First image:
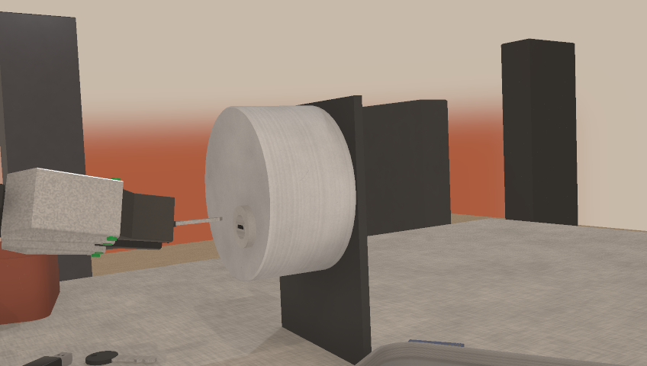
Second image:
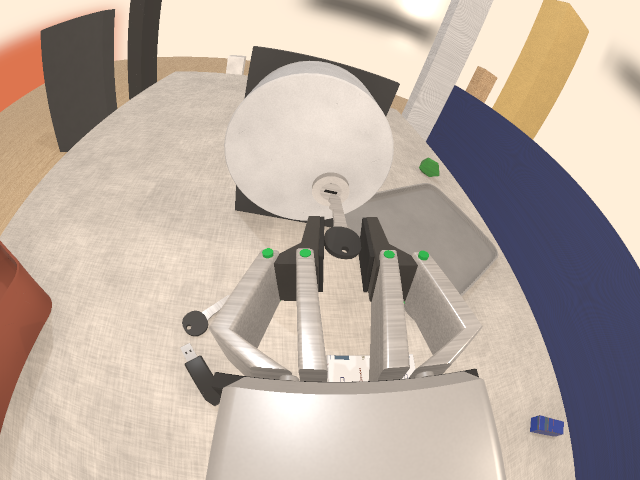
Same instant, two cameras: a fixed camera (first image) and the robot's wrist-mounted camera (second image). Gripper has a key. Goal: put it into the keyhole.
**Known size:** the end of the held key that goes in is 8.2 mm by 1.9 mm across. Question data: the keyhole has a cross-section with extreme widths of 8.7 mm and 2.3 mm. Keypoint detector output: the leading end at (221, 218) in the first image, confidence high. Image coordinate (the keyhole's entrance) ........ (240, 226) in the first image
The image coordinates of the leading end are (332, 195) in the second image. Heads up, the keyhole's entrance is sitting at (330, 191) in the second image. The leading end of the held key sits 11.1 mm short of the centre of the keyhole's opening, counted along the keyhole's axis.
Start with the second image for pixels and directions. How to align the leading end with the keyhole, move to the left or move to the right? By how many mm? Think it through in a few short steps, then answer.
Leading end at (332, 195), keyhole at (330, 191)
Gap along the axis ≈ 11.1 mm
Pushed straight in, it lands at (331, 184)
Its miss has a component of 1.7 px to the right
Scale that way ≈ 1.53 px/mm
Offset = 1.7 / 1.53 = 1.1 mm
Answer: Left, 1.1 mm
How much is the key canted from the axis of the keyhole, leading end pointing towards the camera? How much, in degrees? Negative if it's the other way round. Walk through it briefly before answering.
If it were straight, the key would be seen about 38° from end-on
It's seen about 40° from end-on
Its back end leans 40 - 38 = 2° further from the camera, so its leading end points nearer to the camera
Answer: 2
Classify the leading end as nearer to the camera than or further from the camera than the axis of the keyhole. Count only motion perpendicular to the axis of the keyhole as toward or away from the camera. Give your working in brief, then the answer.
The second image: leading end at (332, 195), keyhole at (330, 191)
The first image: leading end at (221, 218), keyhole at (240, 226)
Let g be the gap along the axis, d the offset away from the second image's camera, and s the offset to the right in the second image
s ≈ 1.1 mm
In the second image it looks 2.0 mm out along the axis: 0.6 g + 0.8 d = 2.0
In the first image it looks 10.4 mm out along the axis: 0.93 g - 0.08 d - 0.36 s = 10.4
Solving: g = 11.1 mm, d = -5.8 mm
Answer: Nearer
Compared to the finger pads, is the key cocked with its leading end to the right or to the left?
Left
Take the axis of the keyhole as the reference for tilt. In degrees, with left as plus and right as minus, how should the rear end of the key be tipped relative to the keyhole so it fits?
+5°
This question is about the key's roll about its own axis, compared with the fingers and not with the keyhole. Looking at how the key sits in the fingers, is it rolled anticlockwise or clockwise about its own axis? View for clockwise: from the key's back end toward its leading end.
Clockwise
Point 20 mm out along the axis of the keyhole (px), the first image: (207, 230)
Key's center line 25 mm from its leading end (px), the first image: (180, 222)
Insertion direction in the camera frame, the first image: [0.87, -0.07, 0.49]
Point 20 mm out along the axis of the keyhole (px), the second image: (332, 211)
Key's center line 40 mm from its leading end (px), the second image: (343, 244)
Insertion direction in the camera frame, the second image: [-0.01, -0.74, 0.67]
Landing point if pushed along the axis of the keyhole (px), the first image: (239, 216)
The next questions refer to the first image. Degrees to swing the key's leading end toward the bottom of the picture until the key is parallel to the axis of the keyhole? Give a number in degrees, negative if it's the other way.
0
